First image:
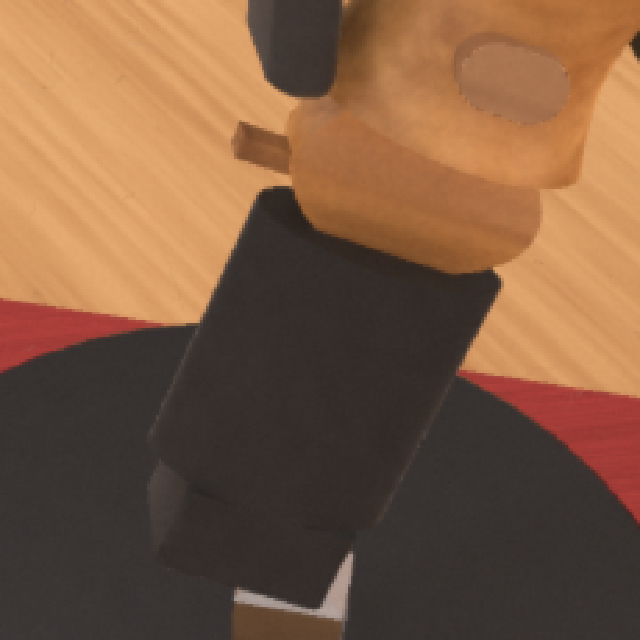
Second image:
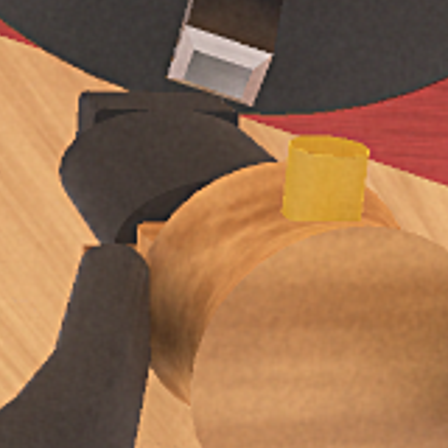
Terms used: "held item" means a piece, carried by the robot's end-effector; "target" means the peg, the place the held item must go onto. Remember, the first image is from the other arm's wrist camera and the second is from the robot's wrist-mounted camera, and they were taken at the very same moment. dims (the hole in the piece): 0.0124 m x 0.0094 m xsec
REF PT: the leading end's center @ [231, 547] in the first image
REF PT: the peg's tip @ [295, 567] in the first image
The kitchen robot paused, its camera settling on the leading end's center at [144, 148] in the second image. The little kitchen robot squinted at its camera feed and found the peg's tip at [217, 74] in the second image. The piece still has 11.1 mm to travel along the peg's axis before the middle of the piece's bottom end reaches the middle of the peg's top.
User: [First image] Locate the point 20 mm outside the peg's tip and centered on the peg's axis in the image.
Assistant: [304, 454]

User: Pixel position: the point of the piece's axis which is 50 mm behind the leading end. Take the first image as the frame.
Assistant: [442, 113]

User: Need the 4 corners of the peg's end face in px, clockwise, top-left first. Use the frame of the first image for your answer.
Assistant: [262, 542], [335, 554], [328, 592], [254, 579]

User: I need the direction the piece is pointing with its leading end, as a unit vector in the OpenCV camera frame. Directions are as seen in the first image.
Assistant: [-0.36, 0.82, 0.45]

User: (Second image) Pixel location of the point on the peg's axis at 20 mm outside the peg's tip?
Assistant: [195, 168]

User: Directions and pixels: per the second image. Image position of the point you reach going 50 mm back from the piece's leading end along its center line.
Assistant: [275, 295]

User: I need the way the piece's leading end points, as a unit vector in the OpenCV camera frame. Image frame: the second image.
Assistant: [-0.29, -0.28, 0.91]

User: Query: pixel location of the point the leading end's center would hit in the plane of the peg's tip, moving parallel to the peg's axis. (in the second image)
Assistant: [159, 98]

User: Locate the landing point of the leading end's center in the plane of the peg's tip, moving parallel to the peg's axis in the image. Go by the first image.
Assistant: [229, 607]

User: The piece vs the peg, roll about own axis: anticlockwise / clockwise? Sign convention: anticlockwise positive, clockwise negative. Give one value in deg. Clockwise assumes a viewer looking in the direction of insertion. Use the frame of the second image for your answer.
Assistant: 10

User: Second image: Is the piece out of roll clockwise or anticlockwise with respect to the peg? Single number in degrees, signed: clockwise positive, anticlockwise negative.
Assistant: -10

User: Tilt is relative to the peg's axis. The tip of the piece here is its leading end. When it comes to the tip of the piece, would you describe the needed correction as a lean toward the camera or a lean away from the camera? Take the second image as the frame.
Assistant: Toward

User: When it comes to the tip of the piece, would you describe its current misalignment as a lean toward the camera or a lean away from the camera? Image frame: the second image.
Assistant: Away

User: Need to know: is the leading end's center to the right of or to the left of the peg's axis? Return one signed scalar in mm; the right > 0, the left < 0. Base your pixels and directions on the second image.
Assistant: -6.4

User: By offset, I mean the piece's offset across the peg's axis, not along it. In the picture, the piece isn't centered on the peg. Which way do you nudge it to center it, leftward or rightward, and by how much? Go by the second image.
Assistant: Rightward, 6.4 mm

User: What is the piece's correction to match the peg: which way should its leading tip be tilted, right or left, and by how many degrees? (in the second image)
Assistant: Right, 19 degrees

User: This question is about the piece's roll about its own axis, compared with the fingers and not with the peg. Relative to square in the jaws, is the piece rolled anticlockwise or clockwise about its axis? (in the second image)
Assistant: Clockwise

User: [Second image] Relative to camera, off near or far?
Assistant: Far

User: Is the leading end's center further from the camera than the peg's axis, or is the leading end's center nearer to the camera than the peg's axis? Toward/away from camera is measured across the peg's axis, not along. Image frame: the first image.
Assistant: Nearer

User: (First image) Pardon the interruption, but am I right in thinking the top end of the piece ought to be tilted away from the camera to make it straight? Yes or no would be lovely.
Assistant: No

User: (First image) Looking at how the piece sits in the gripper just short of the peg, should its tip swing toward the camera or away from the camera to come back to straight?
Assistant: Its tip should swing 24° away from the camera.
